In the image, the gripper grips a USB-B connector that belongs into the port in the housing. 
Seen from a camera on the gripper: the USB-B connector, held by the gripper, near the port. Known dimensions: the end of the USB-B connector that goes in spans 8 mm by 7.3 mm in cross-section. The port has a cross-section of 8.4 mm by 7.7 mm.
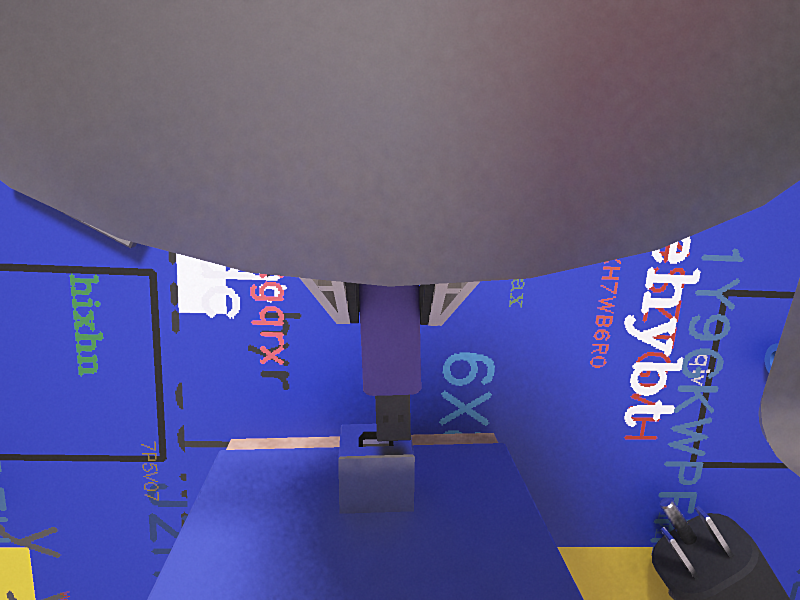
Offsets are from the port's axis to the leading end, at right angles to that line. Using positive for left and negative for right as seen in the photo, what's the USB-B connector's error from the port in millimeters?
-4 mm
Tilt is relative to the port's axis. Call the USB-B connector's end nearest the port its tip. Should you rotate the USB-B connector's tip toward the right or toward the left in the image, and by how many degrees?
Toward the left, 2.0°
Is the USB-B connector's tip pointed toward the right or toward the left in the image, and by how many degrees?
Toward the right, 2.0°
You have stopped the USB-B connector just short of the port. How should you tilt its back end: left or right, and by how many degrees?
Right, 2.0°
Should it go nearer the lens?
No
